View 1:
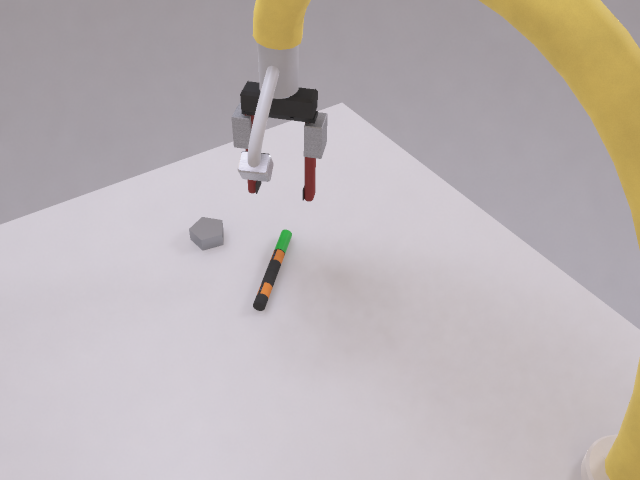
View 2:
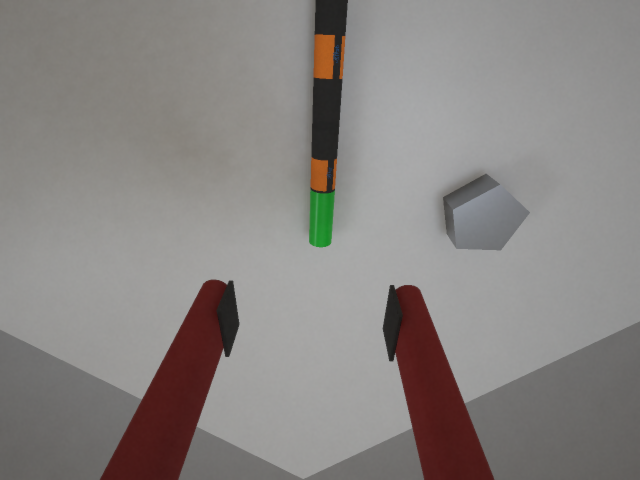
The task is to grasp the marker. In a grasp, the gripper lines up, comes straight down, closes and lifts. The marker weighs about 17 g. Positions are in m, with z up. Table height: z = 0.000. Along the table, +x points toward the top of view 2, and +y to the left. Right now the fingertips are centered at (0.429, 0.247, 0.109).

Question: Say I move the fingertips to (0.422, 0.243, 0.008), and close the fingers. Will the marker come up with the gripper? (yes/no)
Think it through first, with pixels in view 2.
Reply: Open fingertips: (279, 209) and (366, 212)
Their height above the table: 0.008 m
Way in: clear.
The fingers overlap it by 0.008 m from their tips.
Width at the pads: 0.015 m
Once gripped, the pads press on it about 5° from head-on.
Weight: about 17 g
Center of mass: (324, 142), 0.046 m horizontally from the middle of where it's gripped
The pads can hold that.
Answer: yes
